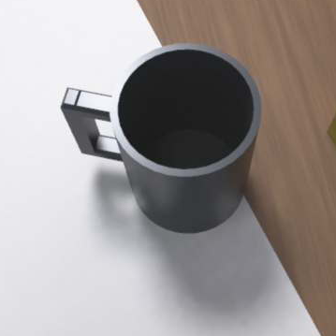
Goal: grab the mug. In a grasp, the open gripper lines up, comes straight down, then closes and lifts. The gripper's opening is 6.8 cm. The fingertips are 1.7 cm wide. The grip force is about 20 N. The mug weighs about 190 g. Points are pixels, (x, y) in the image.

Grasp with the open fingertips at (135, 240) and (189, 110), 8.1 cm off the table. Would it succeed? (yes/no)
yes
